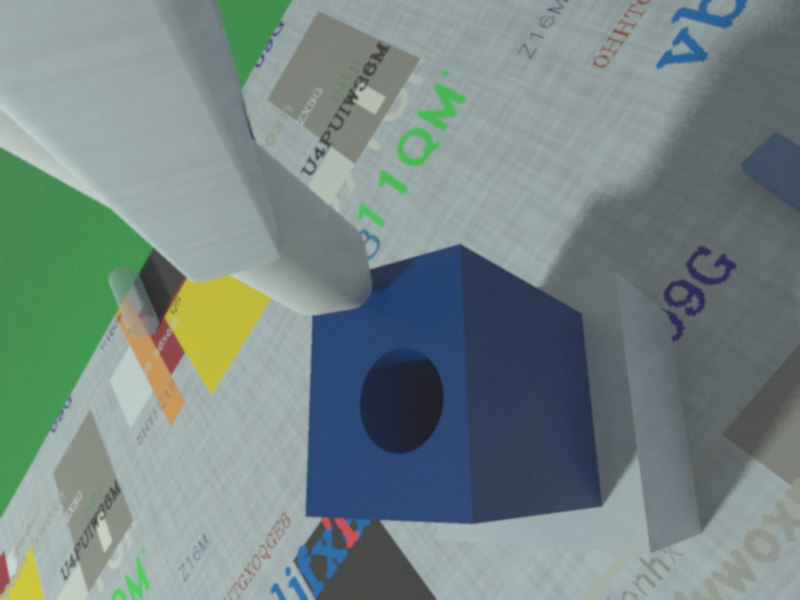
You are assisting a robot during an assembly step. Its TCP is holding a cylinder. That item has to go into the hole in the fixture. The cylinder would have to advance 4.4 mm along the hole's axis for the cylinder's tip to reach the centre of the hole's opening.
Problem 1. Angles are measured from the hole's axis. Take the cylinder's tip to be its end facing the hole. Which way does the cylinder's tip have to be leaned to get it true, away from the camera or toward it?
Toward

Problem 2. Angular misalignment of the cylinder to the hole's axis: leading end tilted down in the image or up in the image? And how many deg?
down, 9°

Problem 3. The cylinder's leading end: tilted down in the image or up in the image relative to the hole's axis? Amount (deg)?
down, 9°

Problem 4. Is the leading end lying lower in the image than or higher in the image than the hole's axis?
higher

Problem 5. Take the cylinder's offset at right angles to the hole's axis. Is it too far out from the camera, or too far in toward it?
Too far out from the camera, 18.3 mm.

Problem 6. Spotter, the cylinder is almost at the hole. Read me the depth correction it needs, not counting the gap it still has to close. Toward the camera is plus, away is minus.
+18.3 mm
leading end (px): (355, 290)
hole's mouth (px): (399, 399)
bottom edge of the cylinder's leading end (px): (348, 308)
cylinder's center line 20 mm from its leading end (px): (305, 255)
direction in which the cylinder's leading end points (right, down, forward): [0.47, 0.36, 0.80]
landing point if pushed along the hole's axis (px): (367, 294)
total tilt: 11°
